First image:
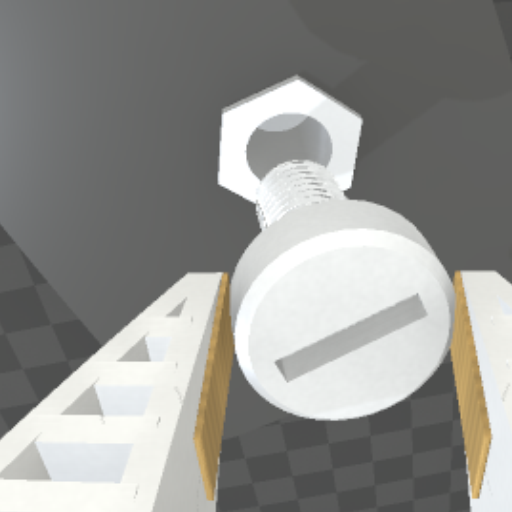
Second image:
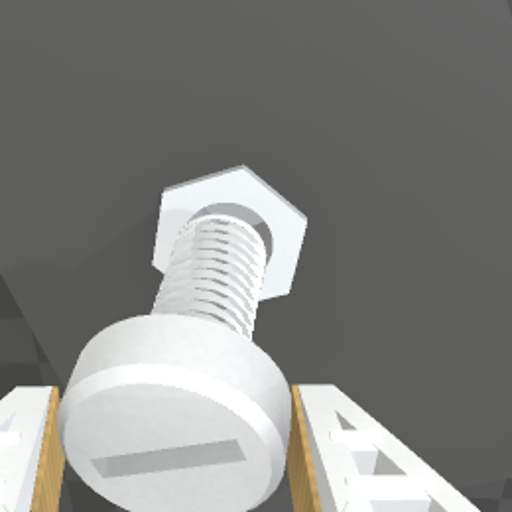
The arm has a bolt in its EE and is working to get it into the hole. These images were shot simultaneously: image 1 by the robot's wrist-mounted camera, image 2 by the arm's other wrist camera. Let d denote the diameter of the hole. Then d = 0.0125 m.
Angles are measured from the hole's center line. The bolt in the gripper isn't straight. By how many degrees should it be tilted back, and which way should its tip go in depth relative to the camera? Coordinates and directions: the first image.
8°, tip toward the camera
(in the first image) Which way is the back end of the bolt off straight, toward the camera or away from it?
Toward the camera, by 8°.
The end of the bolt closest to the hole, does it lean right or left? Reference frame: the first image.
It leans left.
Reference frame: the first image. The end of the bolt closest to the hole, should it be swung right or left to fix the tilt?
It should be swung right.
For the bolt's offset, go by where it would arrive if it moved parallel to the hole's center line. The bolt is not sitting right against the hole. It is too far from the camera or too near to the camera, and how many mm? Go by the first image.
Too far from the camera, by 2.9 mm.
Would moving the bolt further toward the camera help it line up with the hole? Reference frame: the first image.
Yes
